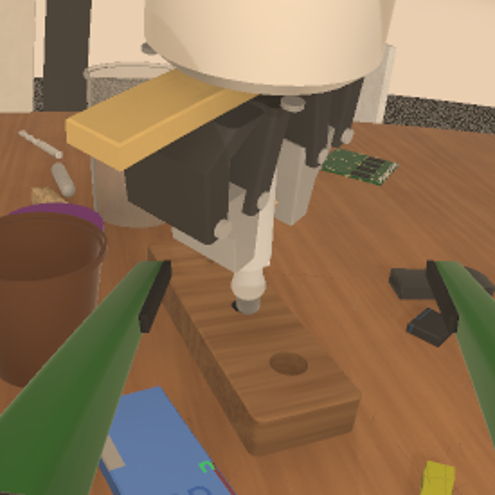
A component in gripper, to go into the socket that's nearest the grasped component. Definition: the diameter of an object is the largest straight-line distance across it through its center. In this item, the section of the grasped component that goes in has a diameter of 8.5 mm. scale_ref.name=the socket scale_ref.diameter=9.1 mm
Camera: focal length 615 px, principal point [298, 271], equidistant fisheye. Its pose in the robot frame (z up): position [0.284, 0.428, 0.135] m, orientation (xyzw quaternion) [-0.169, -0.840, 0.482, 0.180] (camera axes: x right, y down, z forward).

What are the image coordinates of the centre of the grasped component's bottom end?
[248, 304]
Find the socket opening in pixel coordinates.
[245, 306]
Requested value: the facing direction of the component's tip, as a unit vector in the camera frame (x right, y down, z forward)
[-0.07, 0.52, 0.85]
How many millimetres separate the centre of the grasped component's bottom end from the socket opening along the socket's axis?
2.9 mm
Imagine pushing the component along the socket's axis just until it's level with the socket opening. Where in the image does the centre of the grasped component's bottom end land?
[247, 311]
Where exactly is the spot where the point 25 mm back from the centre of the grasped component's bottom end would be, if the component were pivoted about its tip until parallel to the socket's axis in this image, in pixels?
[255, 242]
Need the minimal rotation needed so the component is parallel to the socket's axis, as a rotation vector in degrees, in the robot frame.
[25, -17, 0]
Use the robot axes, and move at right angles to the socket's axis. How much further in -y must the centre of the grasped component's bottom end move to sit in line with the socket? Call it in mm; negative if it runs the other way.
3.6
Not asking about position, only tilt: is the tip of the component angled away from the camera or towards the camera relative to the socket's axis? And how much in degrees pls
away, 30°
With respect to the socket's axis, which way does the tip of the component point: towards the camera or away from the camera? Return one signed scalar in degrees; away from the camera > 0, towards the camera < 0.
30
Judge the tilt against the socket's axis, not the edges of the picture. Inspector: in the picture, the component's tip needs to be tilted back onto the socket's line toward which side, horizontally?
Left
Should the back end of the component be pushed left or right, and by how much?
Right, 3°
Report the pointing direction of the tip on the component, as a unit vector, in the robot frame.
[-0.28, -0.42, -0.86]
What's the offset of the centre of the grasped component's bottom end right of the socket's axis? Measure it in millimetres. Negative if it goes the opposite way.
1.2
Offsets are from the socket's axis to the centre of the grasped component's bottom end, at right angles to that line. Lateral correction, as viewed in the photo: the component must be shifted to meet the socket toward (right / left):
Left
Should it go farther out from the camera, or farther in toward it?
Farther out from the camera, 3.4 mm.
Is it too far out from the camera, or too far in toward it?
Too far in toward the camera, 3.4 mm.
